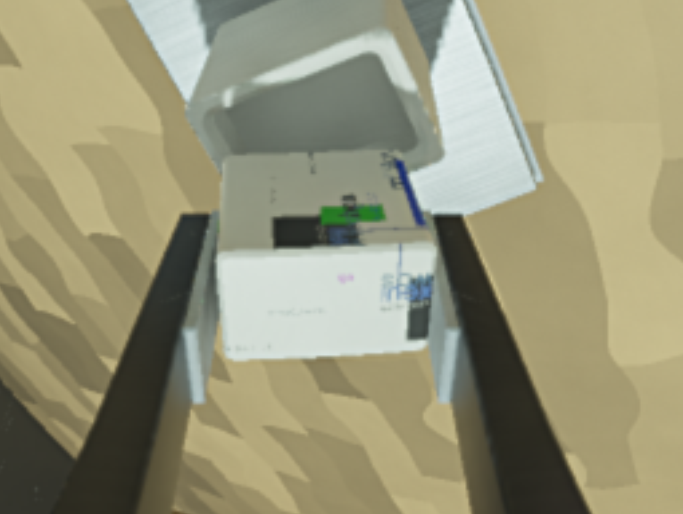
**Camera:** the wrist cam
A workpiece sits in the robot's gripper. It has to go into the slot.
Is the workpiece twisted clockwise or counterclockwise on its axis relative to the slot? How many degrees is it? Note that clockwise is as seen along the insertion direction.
Clockwise, 25°
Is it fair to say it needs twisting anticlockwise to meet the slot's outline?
Yes
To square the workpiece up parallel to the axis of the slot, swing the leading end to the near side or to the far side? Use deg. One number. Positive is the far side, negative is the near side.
-5
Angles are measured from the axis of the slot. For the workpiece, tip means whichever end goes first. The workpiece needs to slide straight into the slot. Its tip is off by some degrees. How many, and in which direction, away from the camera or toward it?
5 degrees, away from the camera.
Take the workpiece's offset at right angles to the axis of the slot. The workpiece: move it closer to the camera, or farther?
Closer
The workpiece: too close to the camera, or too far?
Too far
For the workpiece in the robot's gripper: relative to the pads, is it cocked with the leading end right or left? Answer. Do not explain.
Left
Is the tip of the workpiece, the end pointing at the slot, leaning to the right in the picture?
No
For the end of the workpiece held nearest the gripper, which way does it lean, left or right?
right
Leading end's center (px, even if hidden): [312, 201]
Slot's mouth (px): [315, 135]
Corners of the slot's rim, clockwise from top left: [207, 118], [376, 51], [423, 151], [262, 209]
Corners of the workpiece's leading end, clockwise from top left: [227, 157], [396, 151], [392, 240], [232, 247]
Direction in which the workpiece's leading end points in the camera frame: [-0.08, -0.35, 0.93]
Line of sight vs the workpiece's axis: 31°
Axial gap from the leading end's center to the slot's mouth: 3.0 mm
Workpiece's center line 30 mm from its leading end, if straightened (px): [304, 294]
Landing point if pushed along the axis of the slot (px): [313, 193]
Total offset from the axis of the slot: 14.4 mm
